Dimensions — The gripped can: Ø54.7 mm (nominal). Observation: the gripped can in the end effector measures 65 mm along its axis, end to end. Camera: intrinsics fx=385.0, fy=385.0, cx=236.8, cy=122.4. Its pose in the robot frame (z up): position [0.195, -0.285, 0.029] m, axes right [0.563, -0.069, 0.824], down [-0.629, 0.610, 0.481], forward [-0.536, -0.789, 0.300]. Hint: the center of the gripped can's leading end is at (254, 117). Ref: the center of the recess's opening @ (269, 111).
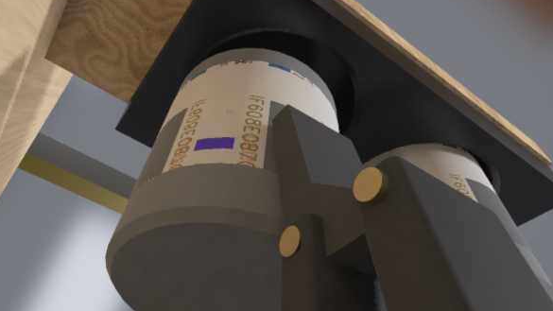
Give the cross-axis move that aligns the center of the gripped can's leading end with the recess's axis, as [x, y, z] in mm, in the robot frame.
[2.7, 0.0, 4.5]
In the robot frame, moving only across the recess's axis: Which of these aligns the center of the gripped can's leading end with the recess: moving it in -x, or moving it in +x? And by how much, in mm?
+x, 2.7 mm
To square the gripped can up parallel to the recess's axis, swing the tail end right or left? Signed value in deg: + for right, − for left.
4
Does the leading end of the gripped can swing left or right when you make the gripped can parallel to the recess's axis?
Left
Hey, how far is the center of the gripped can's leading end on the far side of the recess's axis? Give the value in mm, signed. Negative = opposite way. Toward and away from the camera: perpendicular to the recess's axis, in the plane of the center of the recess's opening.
-0.4
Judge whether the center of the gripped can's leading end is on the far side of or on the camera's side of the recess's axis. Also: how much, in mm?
Camera's side, 0.4 mm
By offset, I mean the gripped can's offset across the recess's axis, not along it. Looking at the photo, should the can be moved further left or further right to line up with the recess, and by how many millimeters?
Further right, 5.2 mm
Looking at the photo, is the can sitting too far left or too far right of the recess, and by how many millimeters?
Too far left, 5.2 mm
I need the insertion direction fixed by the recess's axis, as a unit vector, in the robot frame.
[0.00, -1.00, 0.00]
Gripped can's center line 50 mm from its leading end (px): (235, 239)
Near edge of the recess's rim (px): (273, 33)
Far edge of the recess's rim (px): (267, 171)
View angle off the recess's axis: 36°
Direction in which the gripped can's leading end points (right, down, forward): [0.13, -0.61, 0.78]
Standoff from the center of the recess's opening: 4.0 mm
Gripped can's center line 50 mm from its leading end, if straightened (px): (247, 240)
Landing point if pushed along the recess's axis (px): (255, 110)
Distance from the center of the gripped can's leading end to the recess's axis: 5.2 mm
